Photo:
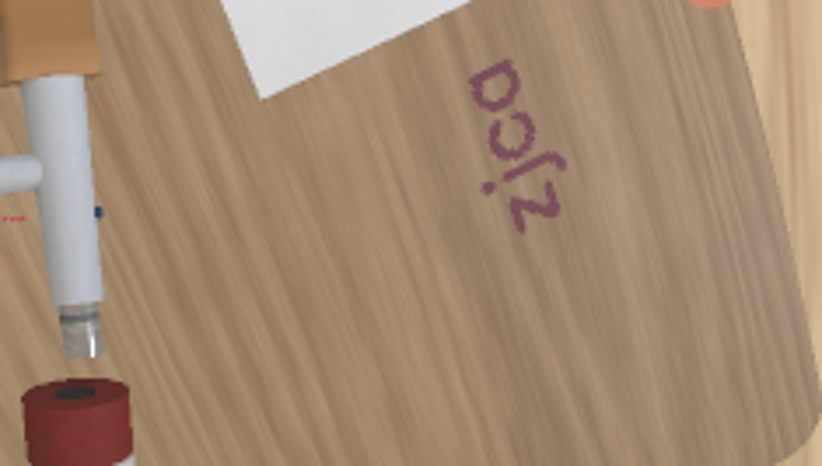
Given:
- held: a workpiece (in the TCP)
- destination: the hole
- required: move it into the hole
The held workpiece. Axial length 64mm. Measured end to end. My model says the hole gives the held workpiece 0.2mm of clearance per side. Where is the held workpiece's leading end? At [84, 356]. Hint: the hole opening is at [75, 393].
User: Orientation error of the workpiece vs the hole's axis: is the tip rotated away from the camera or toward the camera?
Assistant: Toward
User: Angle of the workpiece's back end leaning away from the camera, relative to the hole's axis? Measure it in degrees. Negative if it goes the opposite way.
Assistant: 11
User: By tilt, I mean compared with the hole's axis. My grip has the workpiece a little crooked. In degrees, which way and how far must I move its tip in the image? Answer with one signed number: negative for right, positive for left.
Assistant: 2°
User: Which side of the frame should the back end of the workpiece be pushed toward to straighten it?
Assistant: Right
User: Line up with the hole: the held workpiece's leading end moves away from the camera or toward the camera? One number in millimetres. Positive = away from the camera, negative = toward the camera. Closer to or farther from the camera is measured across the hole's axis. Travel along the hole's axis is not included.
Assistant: -0.2
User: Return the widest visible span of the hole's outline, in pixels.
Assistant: 44 px
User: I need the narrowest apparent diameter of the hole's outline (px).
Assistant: 12 px
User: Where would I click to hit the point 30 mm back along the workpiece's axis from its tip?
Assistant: [45, 29]
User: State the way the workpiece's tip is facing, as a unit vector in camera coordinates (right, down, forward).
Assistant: [0.12, 0.99, -0.03]
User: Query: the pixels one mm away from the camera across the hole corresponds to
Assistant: 3.1
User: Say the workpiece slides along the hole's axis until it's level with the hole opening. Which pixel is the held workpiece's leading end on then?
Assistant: [87, 391]
